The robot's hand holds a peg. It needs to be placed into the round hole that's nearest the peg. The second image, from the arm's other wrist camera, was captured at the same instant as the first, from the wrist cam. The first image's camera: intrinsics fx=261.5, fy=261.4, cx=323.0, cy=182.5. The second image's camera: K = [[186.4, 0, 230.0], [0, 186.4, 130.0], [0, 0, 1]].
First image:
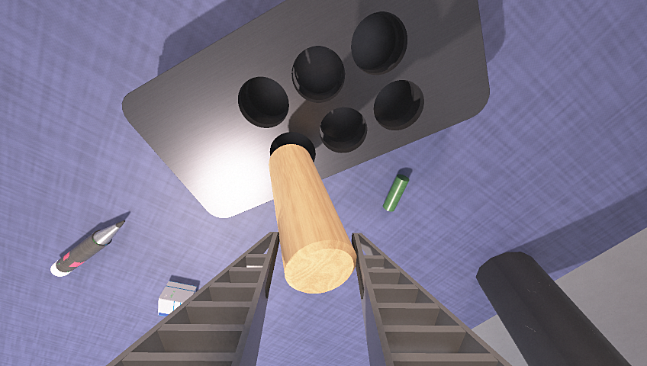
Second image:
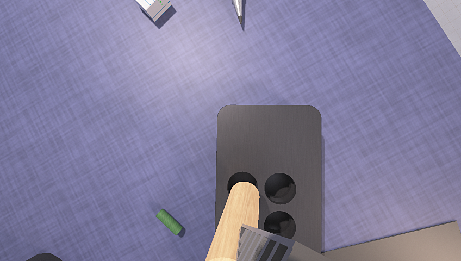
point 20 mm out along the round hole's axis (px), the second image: (242, 193)
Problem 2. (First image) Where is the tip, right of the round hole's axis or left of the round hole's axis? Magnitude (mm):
1 mm left
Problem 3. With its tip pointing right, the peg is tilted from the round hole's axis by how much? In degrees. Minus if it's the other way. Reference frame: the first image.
-13
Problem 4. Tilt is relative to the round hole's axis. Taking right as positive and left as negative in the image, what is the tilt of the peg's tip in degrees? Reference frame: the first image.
-13°
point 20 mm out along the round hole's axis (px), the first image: (290, 167)
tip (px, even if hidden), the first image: (290, 162)
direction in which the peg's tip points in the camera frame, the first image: [-0.24, -0.51, 0.83]
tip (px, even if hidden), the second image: (244, 194)
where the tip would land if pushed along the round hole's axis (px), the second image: (244, 188)
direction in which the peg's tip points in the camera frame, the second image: [0.18, -0.17, 0.97]
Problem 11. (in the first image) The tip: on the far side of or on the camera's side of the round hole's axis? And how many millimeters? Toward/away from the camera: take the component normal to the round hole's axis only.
3 mm to the camera's side
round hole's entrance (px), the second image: (242, 187)
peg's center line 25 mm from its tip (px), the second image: (241, 209)
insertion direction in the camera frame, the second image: [0.07, 0.04, 1.00]
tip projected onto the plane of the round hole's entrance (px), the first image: (292, 150)
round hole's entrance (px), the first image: (292, 153)
